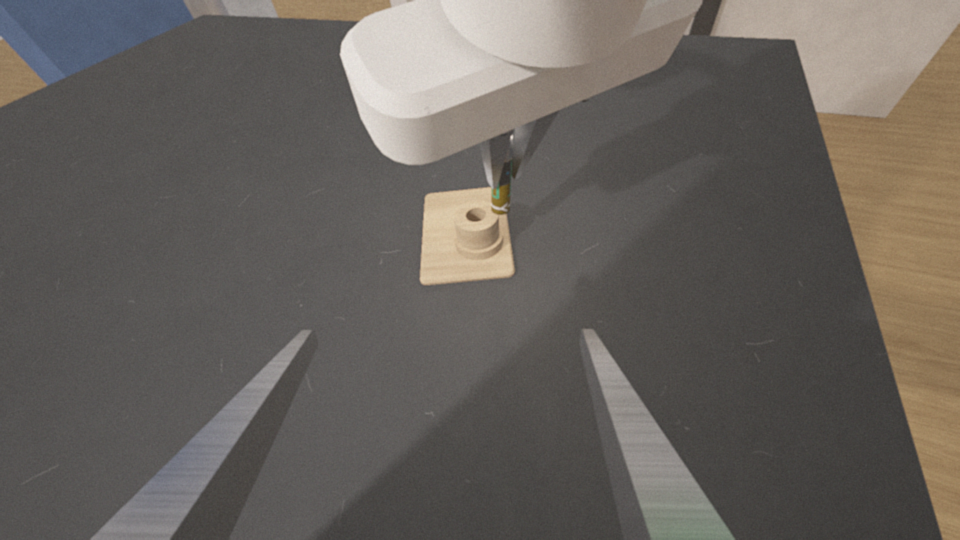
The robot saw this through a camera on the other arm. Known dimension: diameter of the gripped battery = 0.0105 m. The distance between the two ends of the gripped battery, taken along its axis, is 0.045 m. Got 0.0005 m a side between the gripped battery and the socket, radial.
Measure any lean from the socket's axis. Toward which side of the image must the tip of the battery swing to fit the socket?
Right
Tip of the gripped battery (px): (500, 209)
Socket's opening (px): (475, 214)
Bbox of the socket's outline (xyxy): [465, 208, 485, 222]
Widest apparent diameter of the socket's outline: 20 px
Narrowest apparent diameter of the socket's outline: 14 px
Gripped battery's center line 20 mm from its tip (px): (501, 179)
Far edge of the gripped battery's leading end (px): (499, 203)
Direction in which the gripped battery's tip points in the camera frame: [0.03, 0.66, 0.75]
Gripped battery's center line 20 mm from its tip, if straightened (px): (498, 179)
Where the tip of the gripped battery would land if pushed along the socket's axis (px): (500, 211)
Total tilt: 4°
